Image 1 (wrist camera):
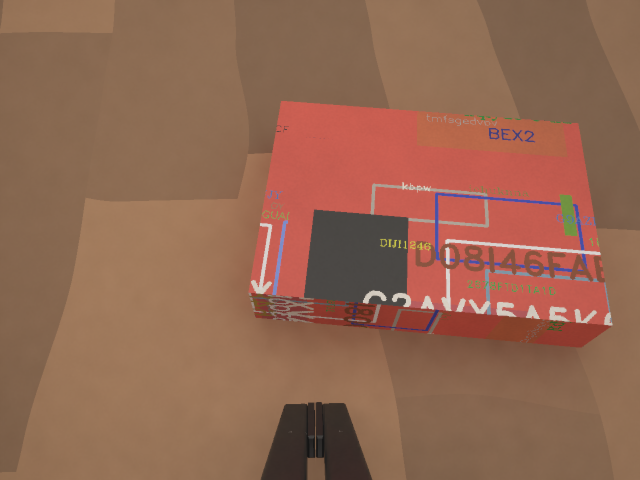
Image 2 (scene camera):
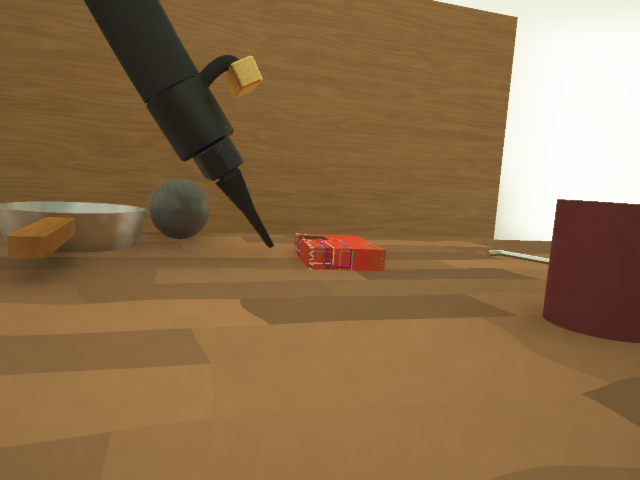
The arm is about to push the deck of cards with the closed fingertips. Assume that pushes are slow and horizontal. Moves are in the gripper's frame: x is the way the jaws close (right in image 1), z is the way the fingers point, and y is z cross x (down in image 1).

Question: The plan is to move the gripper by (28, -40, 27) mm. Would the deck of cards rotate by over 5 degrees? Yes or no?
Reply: No
